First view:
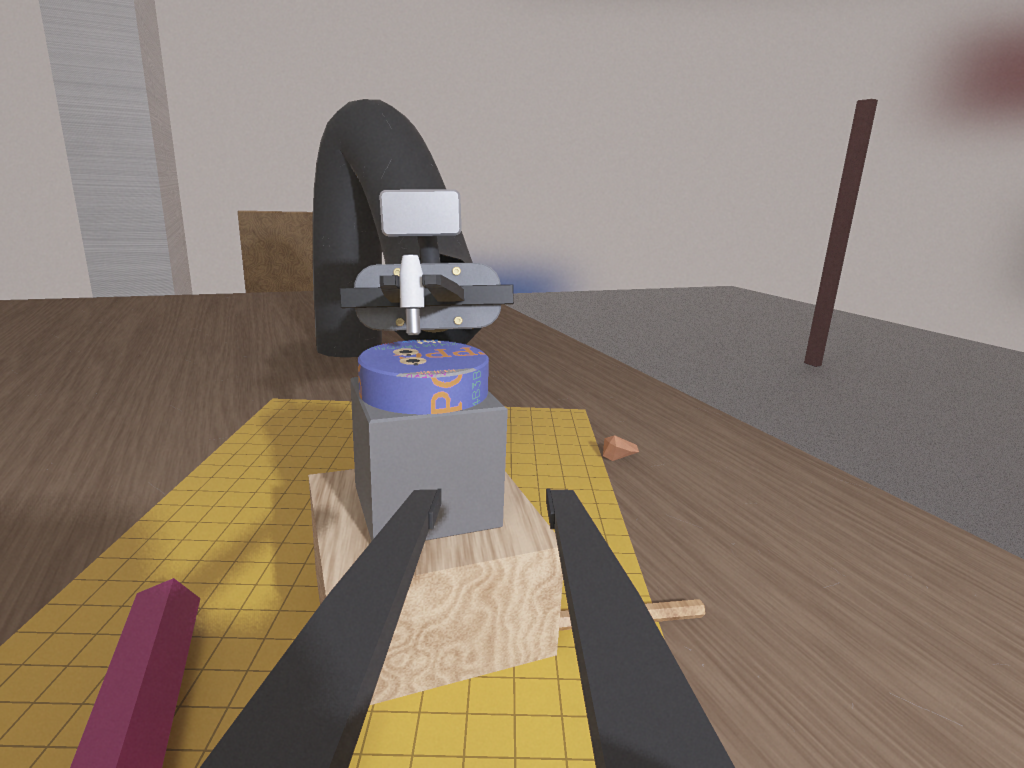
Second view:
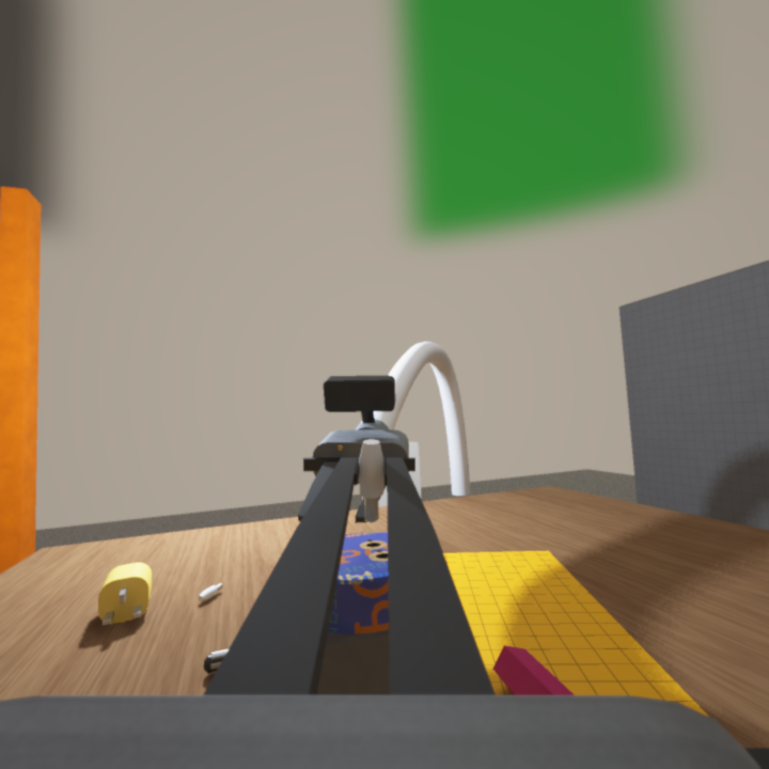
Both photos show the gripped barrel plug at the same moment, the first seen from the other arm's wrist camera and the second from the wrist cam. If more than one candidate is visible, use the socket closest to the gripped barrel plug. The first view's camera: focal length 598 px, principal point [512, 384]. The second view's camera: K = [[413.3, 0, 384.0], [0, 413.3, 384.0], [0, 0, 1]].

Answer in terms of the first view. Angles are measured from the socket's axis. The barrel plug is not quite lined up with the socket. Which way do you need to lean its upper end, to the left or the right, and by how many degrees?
To the right, 2°
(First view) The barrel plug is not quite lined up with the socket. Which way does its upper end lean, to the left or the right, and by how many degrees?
To the left, 2°
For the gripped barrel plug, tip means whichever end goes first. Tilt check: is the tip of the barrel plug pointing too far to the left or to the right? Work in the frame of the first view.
right
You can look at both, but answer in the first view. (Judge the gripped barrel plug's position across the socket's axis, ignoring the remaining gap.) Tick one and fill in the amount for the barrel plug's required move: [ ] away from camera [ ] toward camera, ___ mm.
Toward camera, 3 mm
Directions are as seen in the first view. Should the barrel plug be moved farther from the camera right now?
No
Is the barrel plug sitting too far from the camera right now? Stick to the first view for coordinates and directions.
Yes
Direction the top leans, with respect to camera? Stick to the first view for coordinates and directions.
Away from the camera.
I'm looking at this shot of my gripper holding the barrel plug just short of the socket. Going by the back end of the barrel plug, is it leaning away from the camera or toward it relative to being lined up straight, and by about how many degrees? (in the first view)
Away from the camera, 13°
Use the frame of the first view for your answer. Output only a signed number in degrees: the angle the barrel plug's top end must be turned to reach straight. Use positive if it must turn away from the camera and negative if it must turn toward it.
-13
